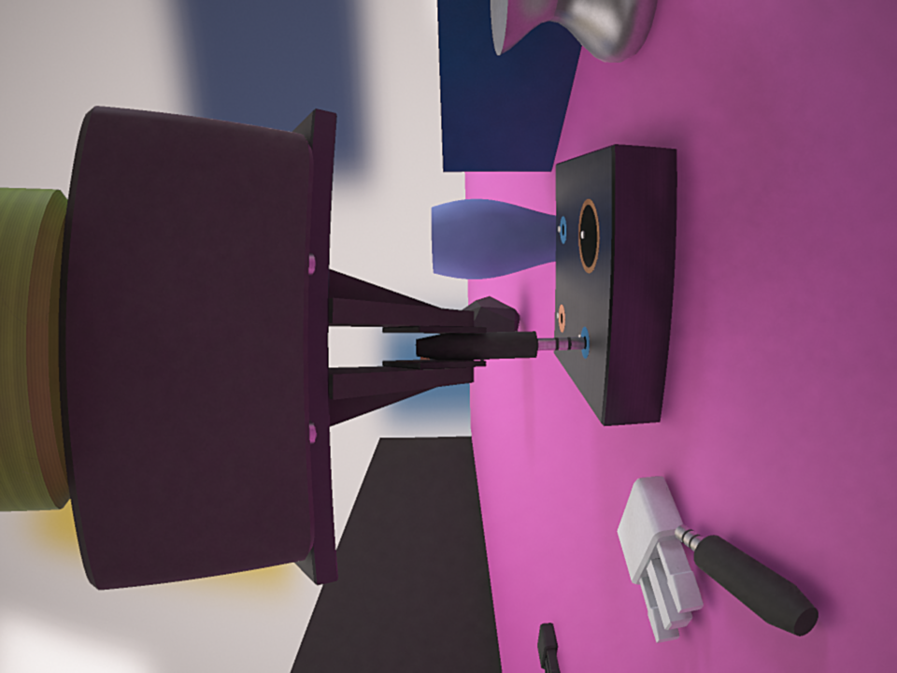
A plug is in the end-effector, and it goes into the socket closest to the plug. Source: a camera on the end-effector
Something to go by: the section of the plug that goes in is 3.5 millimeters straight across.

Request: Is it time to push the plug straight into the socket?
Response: Yes. It's lined up and straight, so slide it straight in.
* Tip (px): (584, 343)
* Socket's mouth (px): (585, 342)
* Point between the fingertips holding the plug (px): (465, 346)
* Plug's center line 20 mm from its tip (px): (513, 345)
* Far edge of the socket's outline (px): (583, 342)
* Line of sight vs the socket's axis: 75 deg
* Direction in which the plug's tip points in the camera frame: [1.00, -0.03, 0.00]
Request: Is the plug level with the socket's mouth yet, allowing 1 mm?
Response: Yes
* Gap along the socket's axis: 0.2 mm
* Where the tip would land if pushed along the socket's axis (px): (585, 343)
